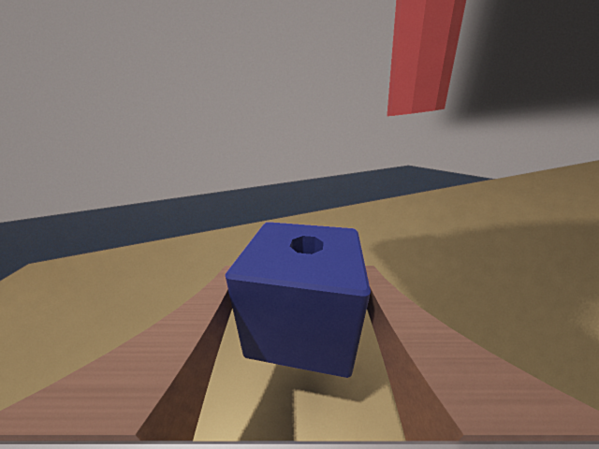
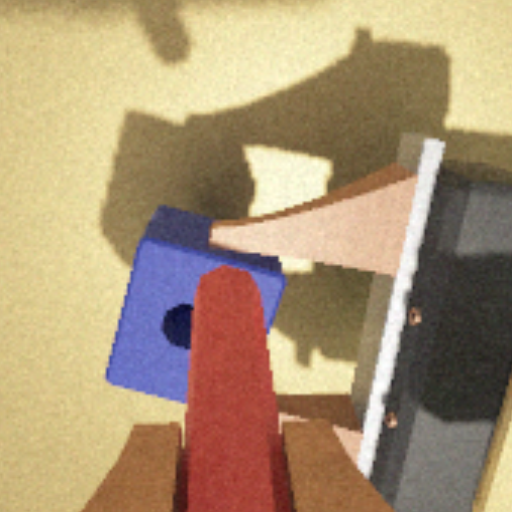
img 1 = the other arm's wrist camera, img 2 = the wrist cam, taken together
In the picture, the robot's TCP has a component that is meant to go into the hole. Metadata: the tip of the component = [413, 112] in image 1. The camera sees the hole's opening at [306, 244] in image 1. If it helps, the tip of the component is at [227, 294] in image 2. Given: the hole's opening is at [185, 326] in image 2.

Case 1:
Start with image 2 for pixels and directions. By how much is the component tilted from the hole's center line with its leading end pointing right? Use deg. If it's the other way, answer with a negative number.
-1

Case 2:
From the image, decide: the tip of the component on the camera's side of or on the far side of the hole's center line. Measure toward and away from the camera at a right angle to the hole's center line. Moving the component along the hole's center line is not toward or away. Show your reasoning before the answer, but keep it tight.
Image 2: leading end at [227, 294], hole at [185, 326]
Image 1: leading end at [413, 112], hole at [306, 244]
Let g be the gap along the axis, d the offset away from image 2's camera, and s the offset to the right in image 2
s ≈ 9.6 mm
In image 2 it looks -8.1 mm out along the axis: 0.39 g + 0.92 d - 0.06 s = -8.1
In image 1 it looks 38.2 mm out along the axis: 0.85 g - 0.03 d - 0.53 s = 38.2
Solving: g = 49.9 mm, d = -29.3 mm
So: camera's side

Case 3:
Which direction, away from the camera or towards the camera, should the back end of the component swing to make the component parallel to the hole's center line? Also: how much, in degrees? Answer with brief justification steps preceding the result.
If it were straight, the component would be seen about 20° from end-on
It's seen about 27° from end-on
Its back end leans 27 - 20 = 7° away from the camera, so its leading end points towards the camera
So: towards, 7 degrees
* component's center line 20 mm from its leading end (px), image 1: [426, 16]
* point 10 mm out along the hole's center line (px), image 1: [307, 224]
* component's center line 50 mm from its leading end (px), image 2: [232, 451]
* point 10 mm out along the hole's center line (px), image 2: [183, 339]
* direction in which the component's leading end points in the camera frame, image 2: [0.03, -0.44, 0.90]
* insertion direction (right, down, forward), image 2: [0.04, -0.32, 0.95]
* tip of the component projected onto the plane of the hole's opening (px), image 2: [226, 237]
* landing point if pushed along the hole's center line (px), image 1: [380, 256]

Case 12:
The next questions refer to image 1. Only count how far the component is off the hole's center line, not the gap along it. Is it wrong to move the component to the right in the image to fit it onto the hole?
Yes

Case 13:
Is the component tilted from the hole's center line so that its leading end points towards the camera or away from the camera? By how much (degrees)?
away, 3 degrees
